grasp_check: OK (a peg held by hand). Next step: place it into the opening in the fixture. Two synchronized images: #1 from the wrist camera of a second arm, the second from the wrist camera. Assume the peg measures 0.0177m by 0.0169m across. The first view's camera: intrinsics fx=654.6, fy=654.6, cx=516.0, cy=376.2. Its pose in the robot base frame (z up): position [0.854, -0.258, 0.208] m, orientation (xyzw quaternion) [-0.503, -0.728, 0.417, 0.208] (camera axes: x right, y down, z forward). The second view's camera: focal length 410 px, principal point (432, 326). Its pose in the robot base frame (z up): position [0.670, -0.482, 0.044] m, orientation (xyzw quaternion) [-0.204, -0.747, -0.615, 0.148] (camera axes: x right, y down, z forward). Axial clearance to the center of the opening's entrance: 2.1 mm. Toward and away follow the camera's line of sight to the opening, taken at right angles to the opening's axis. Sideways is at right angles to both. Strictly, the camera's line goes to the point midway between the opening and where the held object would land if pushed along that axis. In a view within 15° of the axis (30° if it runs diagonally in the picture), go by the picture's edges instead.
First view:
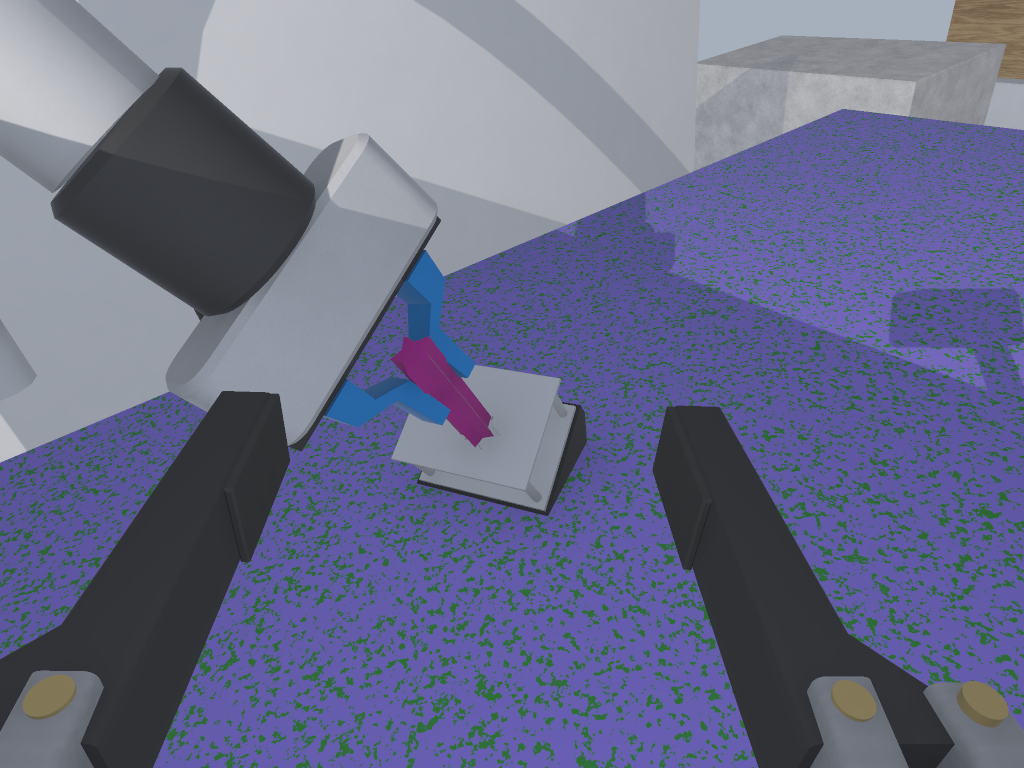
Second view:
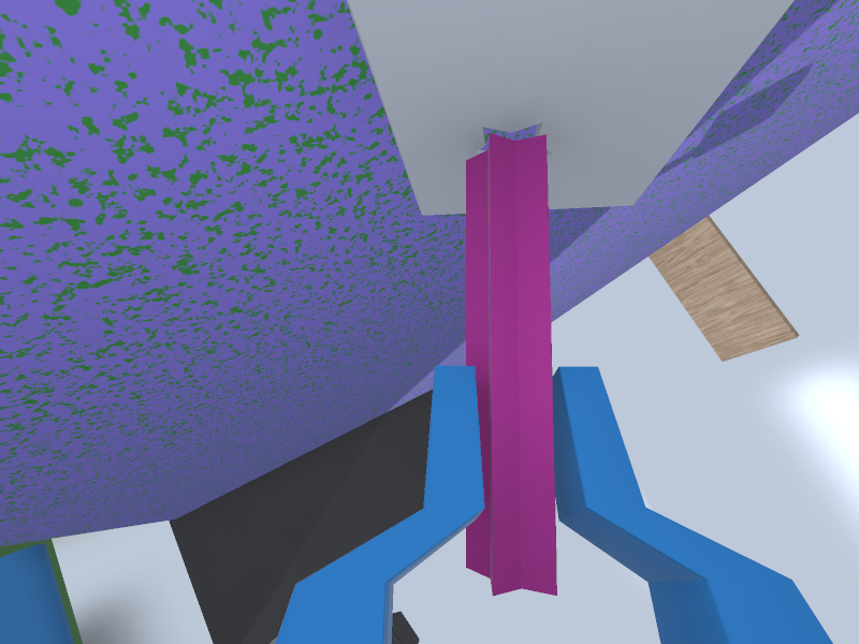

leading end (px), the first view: (478, 429)
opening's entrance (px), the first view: (482, 431)
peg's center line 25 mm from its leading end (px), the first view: (461, 410)
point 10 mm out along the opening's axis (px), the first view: (475, 423)
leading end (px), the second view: (509, 154)
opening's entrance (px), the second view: (509, 148)
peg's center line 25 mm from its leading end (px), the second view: (511, 270)
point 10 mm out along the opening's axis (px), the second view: (510, 192)
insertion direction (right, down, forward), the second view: [0.01, -0.99, 0.16]
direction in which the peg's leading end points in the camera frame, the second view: [0.01, -0.99, 0.12]
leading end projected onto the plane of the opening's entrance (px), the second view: (509, 145)
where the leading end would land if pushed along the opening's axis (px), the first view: (479, 431)

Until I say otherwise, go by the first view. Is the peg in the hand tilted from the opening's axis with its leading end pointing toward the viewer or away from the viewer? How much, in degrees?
away, 2°

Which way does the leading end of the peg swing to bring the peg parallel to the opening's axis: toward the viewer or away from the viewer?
toward

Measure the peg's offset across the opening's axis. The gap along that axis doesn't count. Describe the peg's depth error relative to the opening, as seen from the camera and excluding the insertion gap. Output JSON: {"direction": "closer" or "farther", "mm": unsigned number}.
{"direction": "farther", "mm": 1.0}

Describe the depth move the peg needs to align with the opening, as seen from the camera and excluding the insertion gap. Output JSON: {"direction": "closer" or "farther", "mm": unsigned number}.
{"direction": "closer", "mm": 1.0}

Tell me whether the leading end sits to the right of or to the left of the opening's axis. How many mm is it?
left, 0.8 mm

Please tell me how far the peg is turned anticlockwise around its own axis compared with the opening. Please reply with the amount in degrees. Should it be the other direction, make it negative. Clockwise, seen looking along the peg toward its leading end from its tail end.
-9

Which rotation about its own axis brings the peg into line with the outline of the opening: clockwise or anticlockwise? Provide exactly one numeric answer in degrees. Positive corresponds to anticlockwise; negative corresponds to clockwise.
9

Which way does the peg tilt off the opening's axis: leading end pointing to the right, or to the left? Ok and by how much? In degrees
left, 1°
